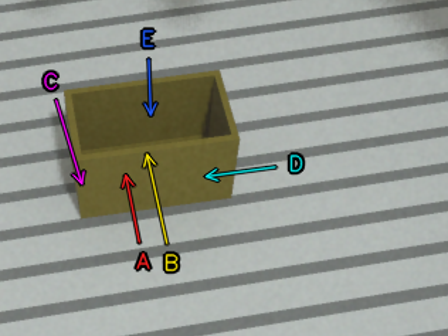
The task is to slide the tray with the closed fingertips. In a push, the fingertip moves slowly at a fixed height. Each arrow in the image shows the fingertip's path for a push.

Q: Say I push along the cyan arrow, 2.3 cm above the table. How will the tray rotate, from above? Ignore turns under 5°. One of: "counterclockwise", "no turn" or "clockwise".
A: clockwise
